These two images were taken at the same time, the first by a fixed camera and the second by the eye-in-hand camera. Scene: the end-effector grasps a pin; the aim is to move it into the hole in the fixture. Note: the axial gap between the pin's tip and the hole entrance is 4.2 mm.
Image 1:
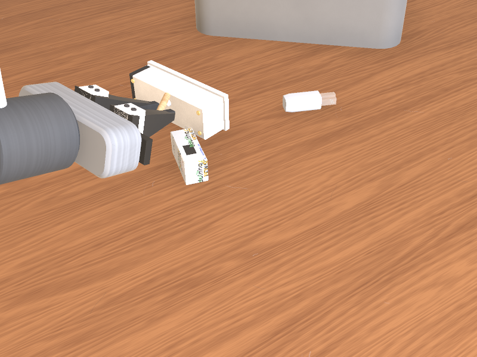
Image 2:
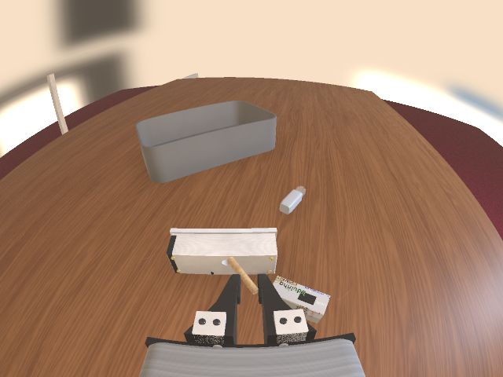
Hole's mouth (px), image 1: (168, 102)
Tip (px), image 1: (167, 95)
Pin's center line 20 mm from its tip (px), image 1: (161, 107)
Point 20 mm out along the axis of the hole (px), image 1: (151, 111)
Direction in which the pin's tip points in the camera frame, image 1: [0.15, -0.61, 0.78]
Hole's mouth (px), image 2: (225, 262)
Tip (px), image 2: (230, 259)
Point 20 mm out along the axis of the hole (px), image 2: (224, 281)
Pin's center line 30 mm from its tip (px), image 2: (250, 285)
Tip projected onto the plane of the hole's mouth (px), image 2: (230, 255)
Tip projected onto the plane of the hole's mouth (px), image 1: (170, 93)

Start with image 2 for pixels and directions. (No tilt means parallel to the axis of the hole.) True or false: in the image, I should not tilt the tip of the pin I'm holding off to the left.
True

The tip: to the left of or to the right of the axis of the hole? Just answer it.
Right

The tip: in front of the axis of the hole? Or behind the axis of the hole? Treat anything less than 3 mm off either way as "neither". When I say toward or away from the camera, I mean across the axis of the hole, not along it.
In front

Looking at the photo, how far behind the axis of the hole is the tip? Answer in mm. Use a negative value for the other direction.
-11.4
